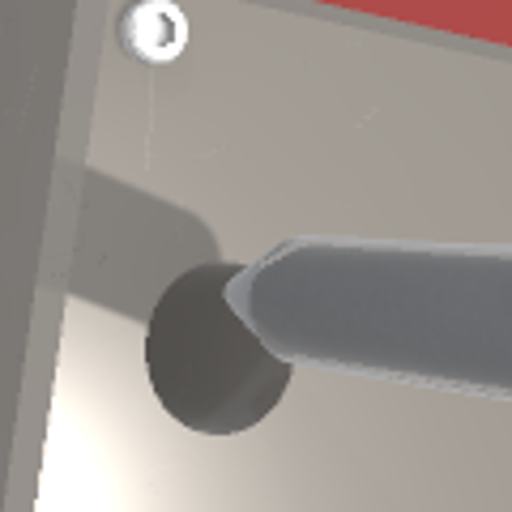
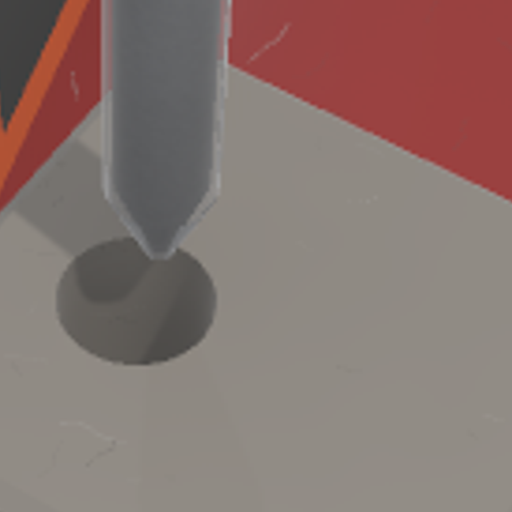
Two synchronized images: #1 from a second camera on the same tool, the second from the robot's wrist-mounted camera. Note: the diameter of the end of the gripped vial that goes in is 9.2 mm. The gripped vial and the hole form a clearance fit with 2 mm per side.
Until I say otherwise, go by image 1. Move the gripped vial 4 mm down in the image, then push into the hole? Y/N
Yes. It's already straight, so go ahead.
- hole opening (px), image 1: x=221, y=348
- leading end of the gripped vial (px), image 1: x=237, y=292
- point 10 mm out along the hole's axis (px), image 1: x=303, y=359
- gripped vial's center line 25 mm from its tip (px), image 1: x=473, y=319
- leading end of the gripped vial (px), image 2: x=159, y=249
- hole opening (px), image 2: x=136, y=300
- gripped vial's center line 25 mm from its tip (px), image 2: x=165, y=33
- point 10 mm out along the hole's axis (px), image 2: x=138, y=220
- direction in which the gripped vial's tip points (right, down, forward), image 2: [-0.01, 0.56, 0.83]
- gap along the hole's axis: 2 mm
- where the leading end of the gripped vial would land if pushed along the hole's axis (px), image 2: x=158, y=263
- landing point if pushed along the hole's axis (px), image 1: x=223, y=291
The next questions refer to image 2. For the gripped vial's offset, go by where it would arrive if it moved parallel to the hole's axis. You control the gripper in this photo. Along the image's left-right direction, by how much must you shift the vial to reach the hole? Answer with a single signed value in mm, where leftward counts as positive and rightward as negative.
+2 mm
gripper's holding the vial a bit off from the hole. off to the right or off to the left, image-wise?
to the right
